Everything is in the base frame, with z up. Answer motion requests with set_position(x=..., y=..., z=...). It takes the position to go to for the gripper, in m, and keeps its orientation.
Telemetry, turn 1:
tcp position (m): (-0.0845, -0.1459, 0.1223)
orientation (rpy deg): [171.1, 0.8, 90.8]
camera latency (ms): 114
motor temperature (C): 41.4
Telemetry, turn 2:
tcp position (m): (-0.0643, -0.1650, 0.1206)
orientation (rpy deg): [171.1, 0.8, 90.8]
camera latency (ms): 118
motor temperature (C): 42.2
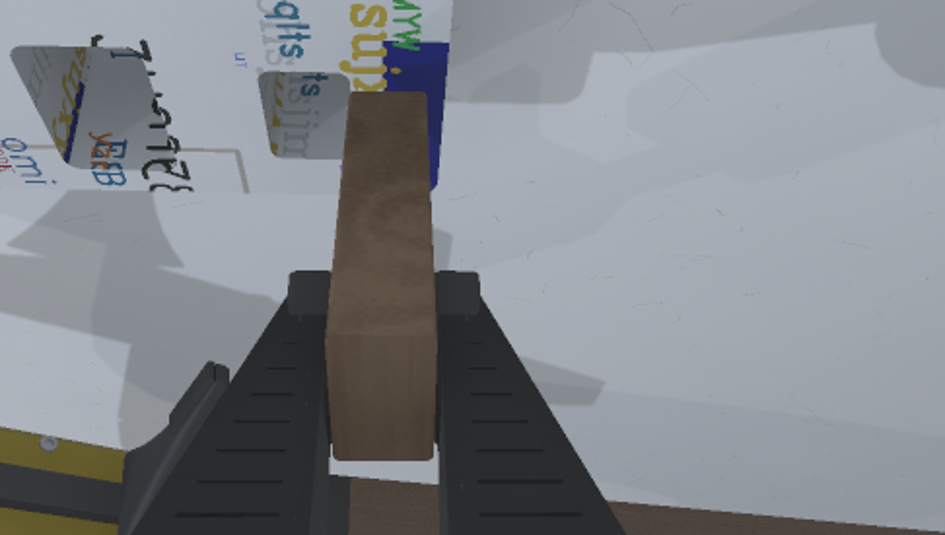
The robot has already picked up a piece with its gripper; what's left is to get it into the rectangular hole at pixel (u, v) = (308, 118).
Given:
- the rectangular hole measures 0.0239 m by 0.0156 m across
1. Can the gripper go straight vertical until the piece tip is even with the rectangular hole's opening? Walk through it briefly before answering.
Now at (-0.0643, -0.1650, 0.1206)
Move by (0.0000, 0.0000, -0.0097)
x: -0.0643 + 0.0000 = -0.0643
y: -0.1650 + 0.0000 = -0.1650
z: 0.1206 - 0.0097 = 0.1109
Answer: set_position(x=-0.0643, y=-0.1650, z=0.1109)
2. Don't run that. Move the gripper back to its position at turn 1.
set_position(x=-0.0845, y=-0.1459, z=0.1223)
